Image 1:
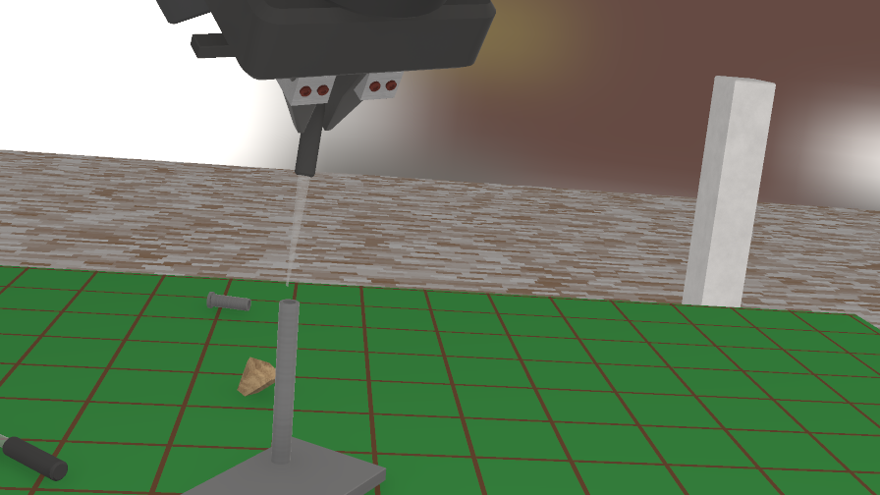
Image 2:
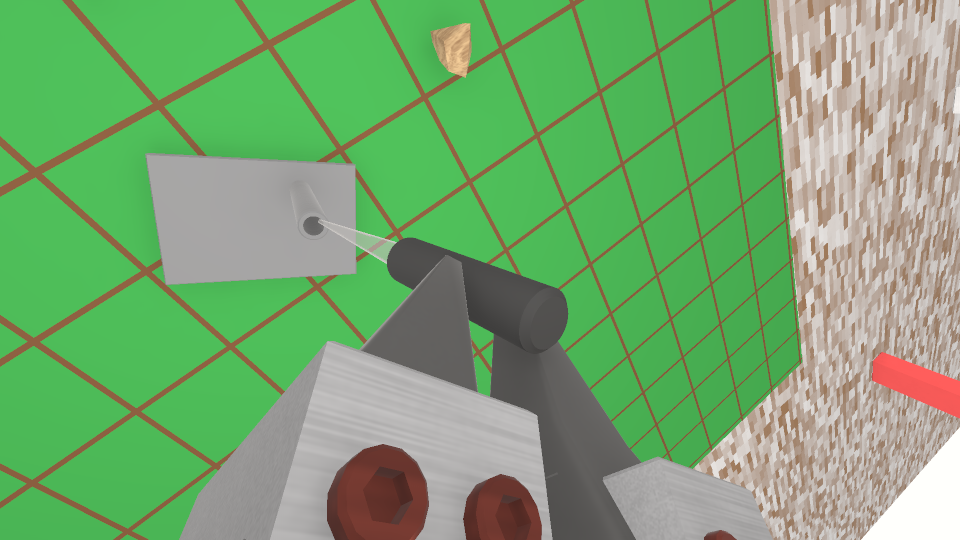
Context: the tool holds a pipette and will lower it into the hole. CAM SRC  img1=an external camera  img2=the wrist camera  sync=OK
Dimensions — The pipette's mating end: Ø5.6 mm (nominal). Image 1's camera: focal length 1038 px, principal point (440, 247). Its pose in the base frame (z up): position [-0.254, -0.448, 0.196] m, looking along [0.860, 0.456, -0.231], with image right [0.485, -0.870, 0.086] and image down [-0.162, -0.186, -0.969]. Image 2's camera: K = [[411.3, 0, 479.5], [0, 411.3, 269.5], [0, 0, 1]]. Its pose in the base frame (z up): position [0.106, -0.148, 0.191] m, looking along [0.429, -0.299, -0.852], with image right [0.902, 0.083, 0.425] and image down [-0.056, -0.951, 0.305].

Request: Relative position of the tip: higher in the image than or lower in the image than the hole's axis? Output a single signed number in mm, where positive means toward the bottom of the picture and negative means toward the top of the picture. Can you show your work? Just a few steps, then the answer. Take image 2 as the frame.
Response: Tip at (319, 221), hole at (313, 225)
Gap along the axis ≈ 6.7 mm
Pushed straight in, it lands at (317, 216)
Its miss has a component of 8.7 px toward the top of the picture
Scale that way ≈ 3.23 px/mm
Offset = 8.7 / 3.23 = 2.7 mm
So: -2.7
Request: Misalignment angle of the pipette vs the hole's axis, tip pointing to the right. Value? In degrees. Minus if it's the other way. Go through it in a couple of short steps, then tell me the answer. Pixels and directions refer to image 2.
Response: Tip at (319, 221)
50 mm back along its center line: (403, 258)
If it were straight, that would be at (344, 275)
The difference has a component of 61.7 px to the right
At about 5.19 px/mm, that's 61.7 / 5.19 = 11.9 mm
Its rear end leans asin(11.9 / 50) = 14° that way, so its tip points to the left
So: -14
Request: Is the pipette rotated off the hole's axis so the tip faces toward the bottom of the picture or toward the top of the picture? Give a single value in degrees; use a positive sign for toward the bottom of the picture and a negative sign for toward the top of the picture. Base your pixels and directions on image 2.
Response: 1
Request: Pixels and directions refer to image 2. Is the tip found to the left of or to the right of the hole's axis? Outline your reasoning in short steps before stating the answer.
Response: Tip at (319, 221), hole at (313, 225)
Gap along the axis ≈ 6.7 mm
Pushed straight in, it lands at (317, 216)
Its miss has a component of 5.4 px to the right
Scale that way ≈ 3.49 px/mm
Offset = 5.4 / 3.49 = 1.5 mm
So: right
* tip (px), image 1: (286, 286)
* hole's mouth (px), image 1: (289, 301)
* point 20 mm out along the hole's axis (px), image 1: (291, 259)
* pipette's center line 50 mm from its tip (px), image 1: (304, 177)
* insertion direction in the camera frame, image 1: [-0.09, 0.97, 0.23]
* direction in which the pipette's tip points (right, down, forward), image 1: [-0.16, 0.99, 0.00]
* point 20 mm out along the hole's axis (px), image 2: (319, 242)
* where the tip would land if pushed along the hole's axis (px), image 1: (286, 299)
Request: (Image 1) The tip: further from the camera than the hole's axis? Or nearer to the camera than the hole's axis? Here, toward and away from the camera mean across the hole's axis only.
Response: further
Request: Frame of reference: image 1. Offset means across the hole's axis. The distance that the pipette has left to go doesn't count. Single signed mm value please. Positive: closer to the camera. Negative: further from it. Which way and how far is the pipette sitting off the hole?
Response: -2.7
